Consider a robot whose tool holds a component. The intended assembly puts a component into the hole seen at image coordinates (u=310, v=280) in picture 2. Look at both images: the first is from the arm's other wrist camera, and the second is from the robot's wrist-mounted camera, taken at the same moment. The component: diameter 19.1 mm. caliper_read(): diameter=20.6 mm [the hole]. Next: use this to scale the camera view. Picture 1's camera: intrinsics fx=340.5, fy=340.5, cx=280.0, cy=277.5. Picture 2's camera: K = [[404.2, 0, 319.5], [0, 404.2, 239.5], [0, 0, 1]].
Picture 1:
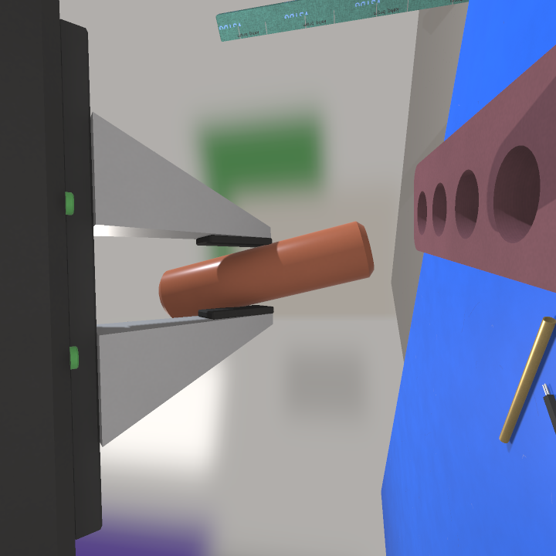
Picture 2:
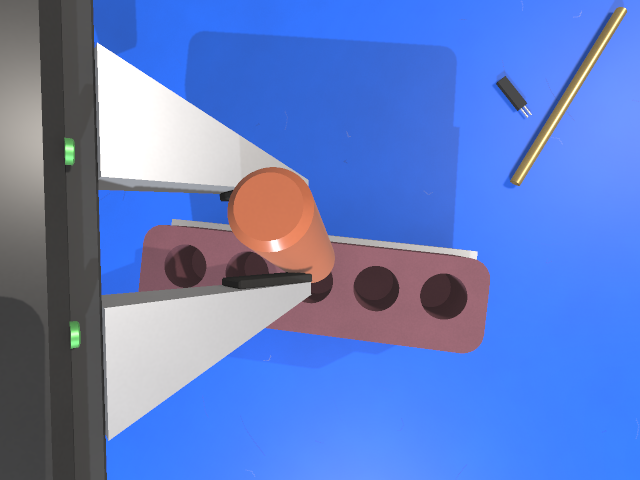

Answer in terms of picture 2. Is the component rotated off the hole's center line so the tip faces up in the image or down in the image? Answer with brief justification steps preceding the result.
Tip at [310, 258]
50 mm back along its center line: [287, 230]
If it were straight, that would be at [288, 269]
The difference has a component of 39.1 px up in the image
At about 3.77 px/mm, that's 39.1 / 3.77 = 10.4 mm
Its rear end leans asin(10.4 / 50) = 12° that way, so its tip points down in the image
Final answer: down

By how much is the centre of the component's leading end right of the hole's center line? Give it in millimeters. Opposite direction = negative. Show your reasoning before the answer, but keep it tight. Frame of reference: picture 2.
Tip at [310, 258], hole at [310, 280]
Gap along the axis ≈ 28.7 mm
Pushed straight in, it lands at [317, 255]
Its miss has a component of 7.2 px right
Scale that way ≈ 2.17 px/mm
Offset = 7.2 / 2.17 = 3.3 mm
Final answer: 3.3

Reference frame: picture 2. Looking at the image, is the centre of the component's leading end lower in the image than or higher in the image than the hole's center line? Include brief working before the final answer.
Tip at [310, 258], hole at [310, 280]
Gap along the axis ≈ 28.7 mm
Pushed straight in, it lands at [317, 255]
Its miss has a component of 25.5 px up in the image
Scale that way ≈ 2.18 px/mm
Offset = 25.5 / 2.18 = 11.7 mm
Final answer: higher
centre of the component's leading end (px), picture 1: [368, 247]
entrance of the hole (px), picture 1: [465, 204]
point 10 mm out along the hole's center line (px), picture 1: [430, 207]
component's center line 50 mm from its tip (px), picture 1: [227, 282]
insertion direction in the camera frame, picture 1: [0.98, -0.02, -0.19]
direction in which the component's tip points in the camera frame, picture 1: [0.96, -0.23, -0.18]
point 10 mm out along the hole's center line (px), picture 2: [308, 283]
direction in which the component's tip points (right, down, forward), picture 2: [0.10, 0.20, 0.97]
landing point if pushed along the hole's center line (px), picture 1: [462, 244]
